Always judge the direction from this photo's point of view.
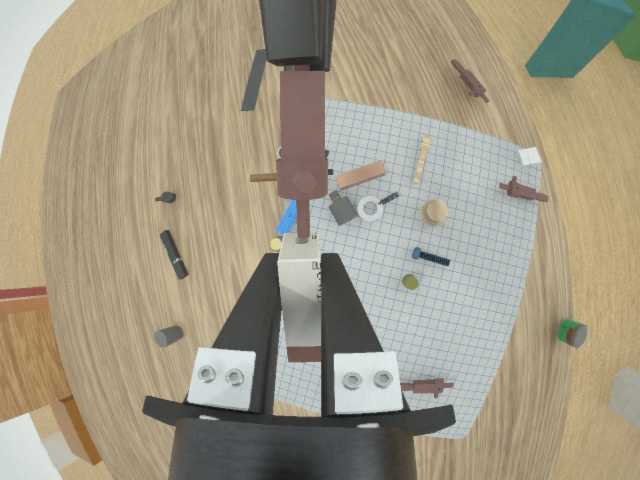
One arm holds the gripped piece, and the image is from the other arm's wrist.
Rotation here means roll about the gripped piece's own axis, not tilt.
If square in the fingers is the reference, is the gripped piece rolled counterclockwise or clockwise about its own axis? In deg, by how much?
Counterclockwise, 16°
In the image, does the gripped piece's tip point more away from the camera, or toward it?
Away
